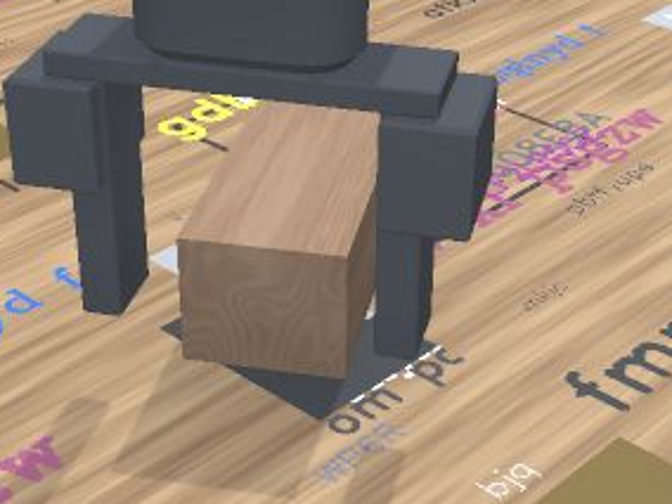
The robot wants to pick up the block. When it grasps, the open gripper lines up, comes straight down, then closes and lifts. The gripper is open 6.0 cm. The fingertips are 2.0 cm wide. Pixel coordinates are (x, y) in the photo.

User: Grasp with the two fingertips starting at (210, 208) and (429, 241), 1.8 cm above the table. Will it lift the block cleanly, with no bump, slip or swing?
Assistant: Yes
